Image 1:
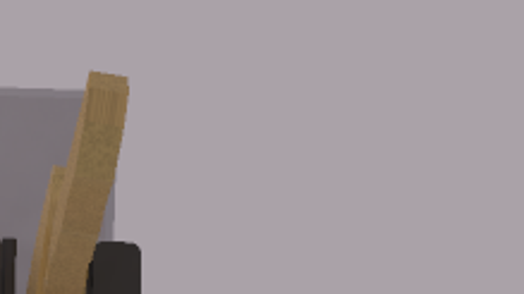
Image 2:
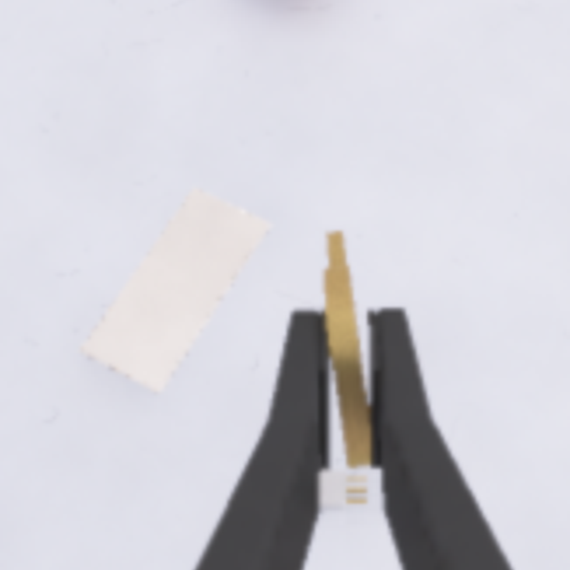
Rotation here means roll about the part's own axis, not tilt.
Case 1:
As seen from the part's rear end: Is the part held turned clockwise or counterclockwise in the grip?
counterclockwise
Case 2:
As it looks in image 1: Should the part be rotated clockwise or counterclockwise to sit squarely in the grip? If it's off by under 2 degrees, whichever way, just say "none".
counterclockwise
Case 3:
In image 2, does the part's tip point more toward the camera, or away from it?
away
